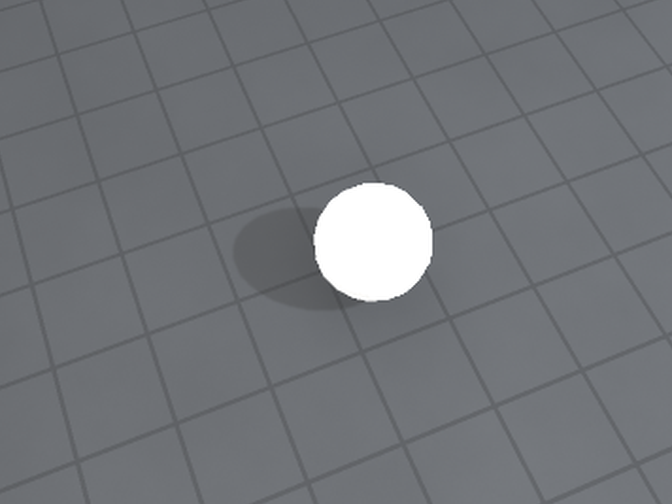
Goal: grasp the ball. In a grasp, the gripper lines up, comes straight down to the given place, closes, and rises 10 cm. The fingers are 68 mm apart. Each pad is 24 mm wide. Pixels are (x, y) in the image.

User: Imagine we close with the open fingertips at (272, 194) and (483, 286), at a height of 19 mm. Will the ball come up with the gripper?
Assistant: Yes
